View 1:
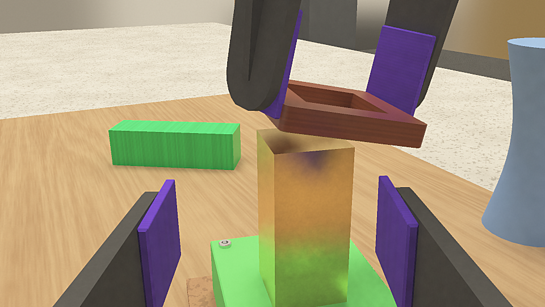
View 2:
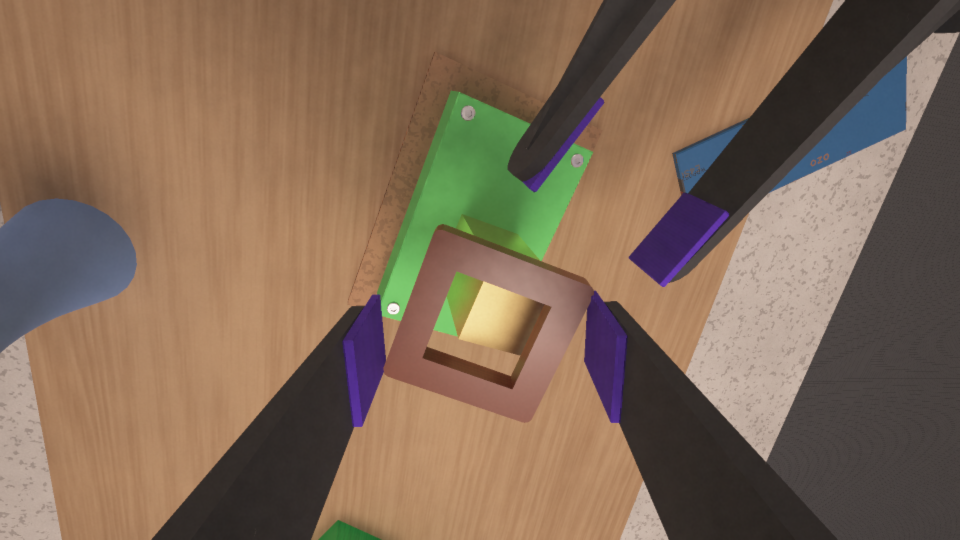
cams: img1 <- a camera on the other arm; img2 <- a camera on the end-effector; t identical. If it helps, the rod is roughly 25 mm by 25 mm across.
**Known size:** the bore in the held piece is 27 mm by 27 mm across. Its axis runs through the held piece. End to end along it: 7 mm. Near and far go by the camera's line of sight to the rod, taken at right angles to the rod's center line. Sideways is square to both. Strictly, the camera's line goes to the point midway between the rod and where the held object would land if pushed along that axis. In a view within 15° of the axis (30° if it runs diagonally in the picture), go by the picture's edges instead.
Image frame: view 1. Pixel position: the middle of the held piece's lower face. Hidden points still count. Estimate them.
(327,119)

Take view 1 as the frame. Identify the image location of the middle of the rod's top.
(302,138)

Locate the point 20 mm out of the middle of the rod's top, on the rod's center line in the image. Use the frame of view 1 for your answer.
(303,75)

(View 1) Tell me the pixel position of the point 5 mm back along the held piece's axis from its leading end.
(330,104)

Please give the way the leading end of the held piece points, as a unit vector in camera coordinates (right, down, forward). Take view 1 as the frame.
[-0.19, 0.94, 0.30]

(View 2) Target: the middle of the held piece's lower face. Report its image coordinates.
(485,321)

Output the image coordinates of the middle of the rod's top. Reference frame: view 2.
(512,314)

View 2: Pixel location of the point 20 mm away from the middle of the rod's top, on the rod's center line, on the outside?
(531,350)

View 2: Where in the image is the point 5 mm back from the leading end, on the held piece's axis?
(485,329)

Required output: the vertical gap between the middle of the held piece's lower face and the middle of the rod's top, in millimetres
4.9

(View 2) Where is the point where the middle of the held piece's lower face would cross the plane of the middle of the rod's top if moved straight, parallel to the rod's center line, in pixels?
(482,314)

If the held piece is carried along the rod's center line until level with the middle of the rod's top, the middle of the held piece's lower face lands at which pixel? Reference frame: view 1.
(326,133)

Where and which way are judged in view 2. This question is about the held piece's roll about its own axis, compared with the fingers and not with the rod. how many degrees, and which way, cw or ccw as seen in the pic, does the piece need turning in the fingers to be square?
23° ccw

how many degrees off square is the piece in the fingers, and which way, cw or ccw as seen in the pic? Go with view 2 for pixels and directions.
23° cw

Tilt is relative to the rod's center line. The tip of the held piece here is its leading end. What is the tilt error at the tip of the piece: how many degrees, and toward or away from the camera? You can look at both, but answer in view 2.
9° away from the camera

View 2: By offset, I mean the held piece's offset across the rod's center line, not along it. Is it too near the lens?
Yes

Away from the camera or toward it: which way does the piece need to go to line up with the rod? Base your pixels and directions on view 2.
away

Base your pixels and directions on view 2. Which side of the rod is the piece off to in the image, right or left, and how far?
Left, 8.0 mm

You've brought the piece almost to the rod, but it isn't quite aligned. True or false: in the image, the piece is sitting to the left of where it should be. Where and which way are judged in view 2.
True

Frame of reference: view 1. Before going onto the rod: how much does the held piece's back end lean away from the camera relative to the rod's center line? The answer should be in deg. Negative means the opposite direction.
+3

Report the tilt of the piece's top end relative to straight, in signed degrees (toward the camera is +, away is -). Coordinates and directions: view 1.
-3°
